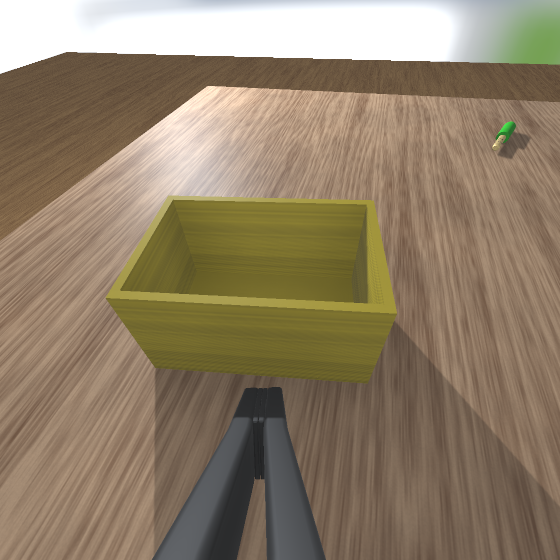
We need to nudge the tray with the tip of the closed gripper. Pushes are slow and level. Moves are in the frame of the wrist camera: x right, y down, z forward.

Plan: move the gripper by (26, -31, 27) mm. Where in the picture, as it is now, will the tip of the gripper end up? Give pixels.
(319, 325)

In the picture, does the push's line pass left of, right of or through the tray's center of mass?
Right of it

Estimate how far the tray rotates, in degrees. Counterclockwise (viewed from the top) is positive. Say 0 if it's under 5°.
21
